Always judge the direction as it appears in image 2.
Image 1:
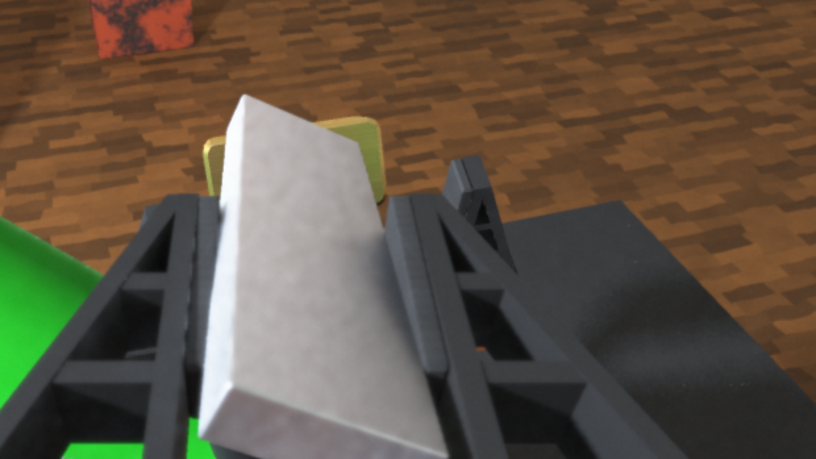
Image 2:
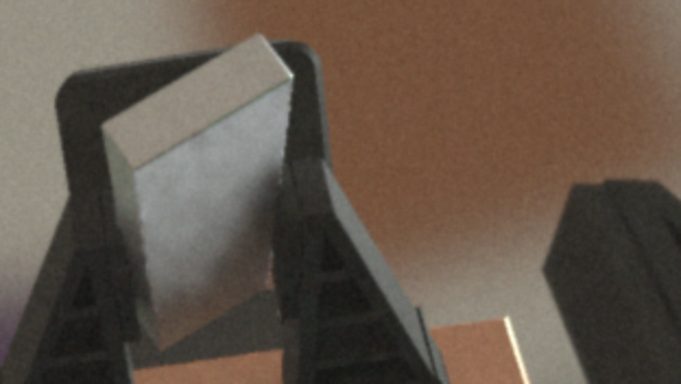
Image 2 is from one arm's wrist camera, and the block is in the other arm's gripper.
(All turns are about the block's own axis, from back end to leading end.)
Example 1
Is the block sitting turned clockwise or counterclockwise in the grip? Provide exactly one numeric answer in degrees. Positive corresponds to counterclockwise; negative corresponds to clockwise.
23.9
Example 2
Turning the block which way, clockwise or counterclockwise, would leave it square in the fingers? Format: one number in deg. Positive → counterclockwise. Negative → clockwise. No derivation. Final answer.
-23.9
